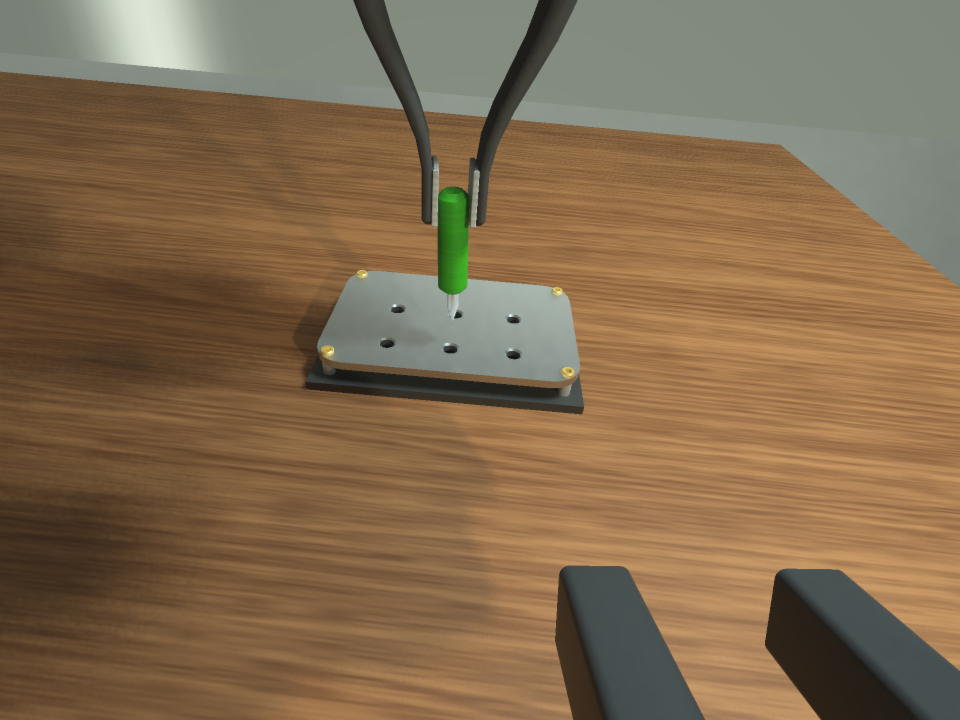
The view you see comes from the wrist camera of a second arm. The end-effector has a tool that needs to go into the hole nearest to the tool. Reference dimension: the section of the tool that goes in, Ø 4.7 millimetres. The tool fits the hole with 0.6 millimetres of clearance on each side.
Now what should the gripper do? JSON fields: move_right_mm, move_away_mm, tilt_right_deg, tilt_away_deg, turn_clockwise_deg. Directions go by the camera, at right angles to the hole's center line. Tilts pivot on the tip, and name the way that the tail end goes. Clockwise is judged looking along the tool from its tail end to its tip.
{"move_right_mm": -0.3, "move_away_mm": -4.5, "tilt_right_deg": 2, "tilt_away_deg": 0, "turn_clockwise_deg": 0}
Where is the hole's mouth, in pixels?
[450, 348]
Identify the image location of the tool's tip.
[452, 319]
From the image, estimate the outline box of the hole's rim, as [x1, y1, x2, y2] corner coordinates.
[442, 343, 457, 352]
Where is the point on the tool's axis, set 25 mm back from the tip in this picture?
[452, 263]
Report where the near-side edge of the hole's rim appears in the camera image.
[449, 352]
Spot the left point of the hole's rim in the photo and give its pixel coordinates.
[442, 347]
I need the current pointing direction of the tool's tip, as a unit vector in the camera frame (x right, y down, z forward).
[-0.03, 0.78, 0.62]
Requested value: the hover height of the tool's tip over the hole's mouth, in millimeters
10.7
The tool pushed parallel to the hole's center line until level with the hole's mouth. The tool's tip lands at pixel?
[451, 341]
